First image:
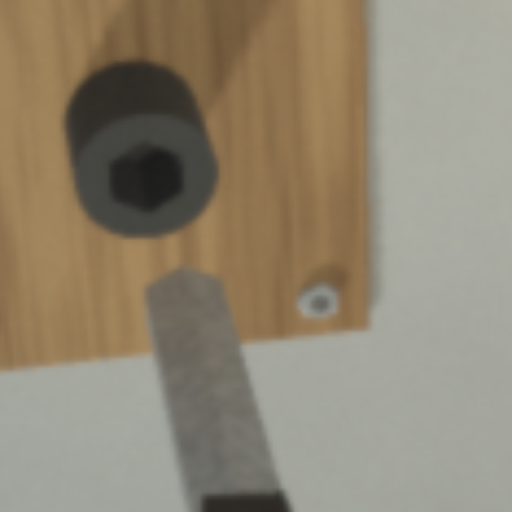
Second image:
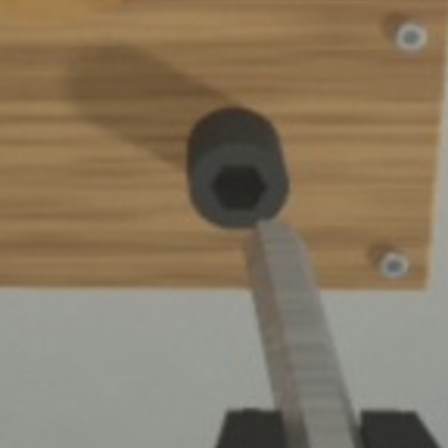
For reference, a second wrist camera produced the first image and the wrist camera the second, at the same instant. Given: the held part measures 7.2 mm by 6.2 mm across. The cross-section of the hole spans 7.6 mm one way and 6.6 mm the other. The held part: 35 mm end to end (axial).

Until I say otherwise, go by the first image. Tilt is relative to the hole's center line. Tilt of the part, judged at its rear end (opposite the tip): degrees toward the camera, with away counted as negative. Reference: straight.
-3°
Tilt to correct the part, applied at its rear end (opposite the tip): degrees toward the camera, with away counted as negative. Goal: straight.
3°
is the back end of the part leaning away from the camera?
yes
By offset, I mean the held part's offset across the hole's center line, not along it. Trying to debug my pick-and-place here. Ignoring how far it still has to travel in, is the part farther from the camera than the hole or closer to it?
Farther
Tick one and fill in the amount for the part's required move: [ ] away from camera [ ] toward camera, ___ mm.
Toward camera, 3.1 mm
